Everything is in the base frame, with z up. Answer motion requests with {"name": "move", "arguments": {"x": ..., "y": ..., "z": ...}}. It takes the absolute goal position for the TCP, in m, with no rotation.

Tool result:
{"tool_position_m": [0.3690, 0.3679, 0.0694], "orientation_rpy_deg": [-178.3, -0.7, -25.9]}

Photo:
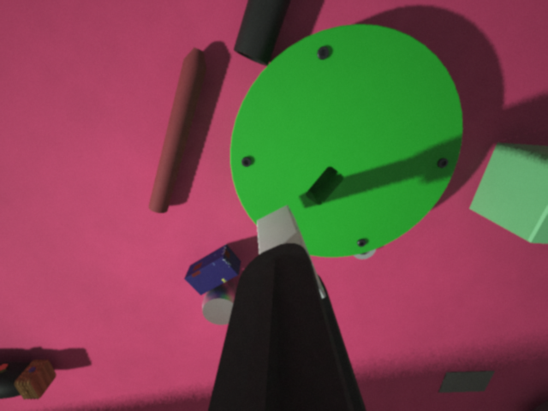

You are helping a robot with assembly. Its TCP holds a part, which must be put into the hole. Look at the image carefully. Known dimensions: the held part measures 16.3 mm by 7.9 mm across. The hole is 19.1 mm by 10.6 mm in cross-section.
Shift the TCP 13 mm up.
{"name": "move", "arguments": {"x": 0.3690, "y": 0.3679, "z": 0.0824}}
